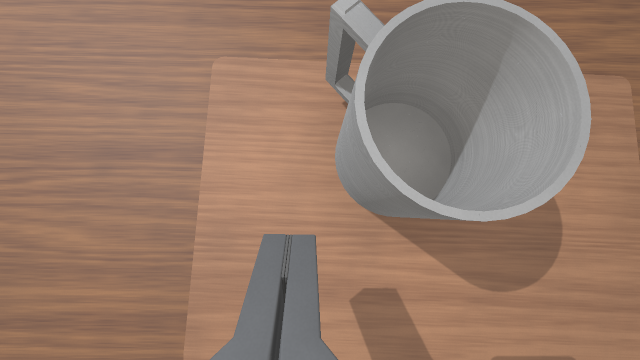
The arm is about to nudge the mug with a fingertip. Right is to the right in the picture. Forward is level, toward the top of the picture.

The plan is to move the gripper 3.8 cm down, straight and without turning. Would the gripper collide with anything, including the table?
No
